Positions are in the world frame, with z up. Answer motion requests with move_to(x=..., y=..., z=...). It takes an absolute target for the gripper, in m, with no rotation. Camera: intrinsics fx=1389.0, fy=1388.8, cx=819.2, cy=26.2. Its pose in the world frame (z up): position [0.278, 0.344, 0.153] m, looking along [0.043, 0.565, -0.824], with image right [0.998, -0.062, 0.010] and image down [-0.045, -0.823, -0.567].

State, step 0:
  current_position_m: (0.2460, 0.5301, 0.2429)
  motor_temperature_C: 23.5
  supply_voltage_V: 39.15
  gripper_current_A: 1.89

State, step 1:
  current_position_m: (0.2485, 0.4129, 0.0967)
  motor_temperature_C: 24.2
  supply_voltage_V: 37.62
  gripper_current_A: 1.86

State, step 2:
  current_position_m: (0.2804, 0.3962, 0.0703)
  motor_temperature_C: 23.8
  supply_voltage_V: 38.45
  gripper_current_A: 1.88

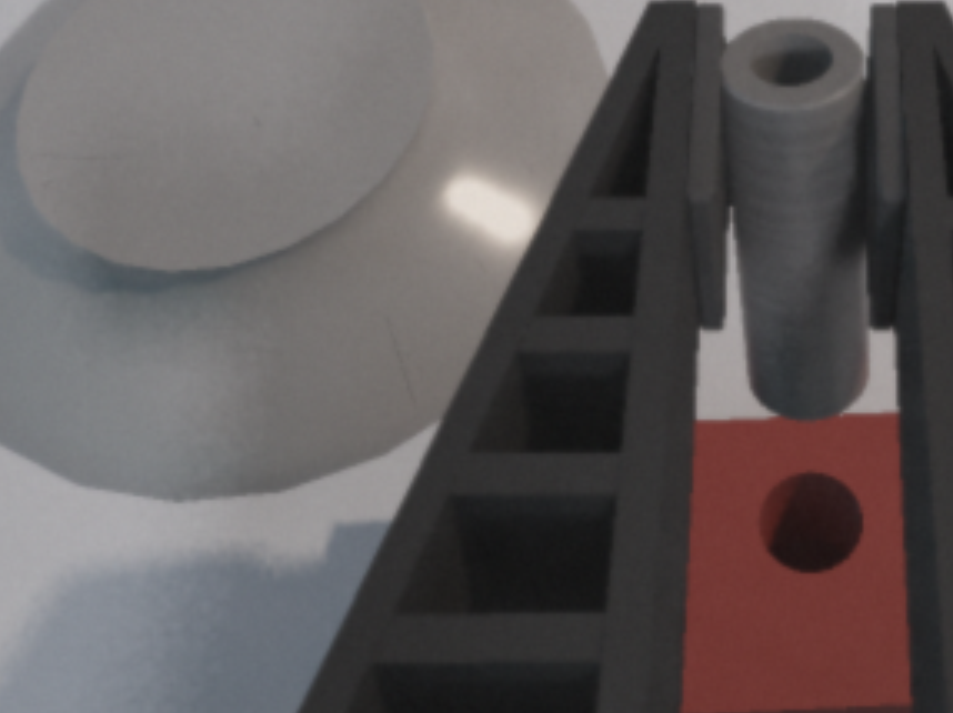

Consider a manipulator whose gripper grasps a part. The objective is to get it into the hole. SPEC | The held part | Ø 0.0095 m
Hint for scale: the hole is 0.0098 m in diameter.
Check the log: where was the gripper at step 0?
(0.2460, 0.5301, 0.2429)
